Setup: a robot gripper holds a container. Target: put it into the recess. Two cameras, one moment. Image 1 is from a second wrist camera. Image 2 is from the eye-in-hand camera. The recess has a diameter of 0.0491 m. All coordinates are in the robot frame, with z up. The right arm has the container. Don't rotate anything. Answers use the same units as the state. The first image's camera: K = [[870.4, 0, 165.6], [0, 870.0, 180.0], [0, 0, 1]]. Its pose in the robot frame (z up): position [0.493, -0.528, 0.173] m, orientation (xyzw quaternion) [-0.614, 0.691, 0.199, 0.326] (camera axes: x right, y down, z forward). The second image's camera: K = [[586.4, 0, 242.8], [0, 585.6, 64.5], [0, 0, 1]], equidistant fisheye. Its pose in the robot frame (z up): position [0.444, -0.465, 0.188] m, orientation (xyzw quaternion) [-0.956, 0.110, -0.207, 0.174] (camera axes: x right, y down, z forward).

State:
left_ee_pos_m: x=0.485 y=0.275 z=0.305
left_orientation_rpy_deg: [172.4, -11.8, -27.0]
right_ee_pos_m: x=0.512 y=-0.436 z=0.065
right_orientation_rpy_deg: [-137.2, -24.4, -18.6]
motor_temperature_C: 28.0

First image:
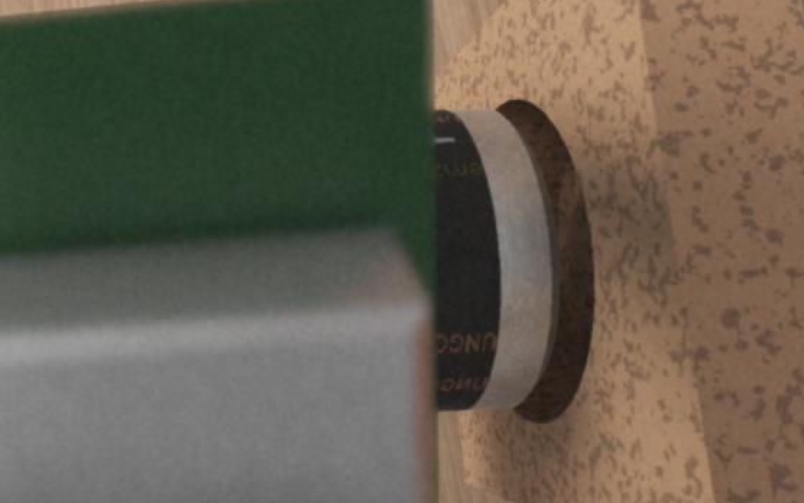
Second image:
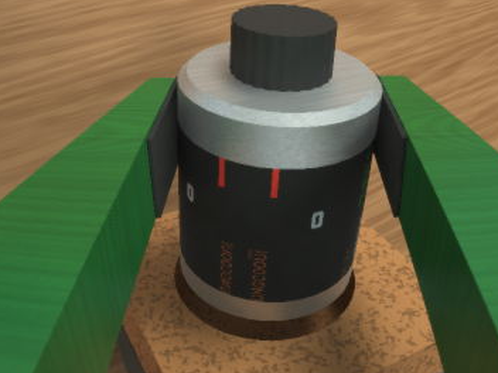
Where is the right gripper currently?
x=0.512 y=-0.436 z=0.065

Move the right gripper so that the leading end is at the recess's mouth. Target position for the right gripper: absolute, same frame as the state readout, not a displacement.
x=0.511 y=-0.438 z=0.064
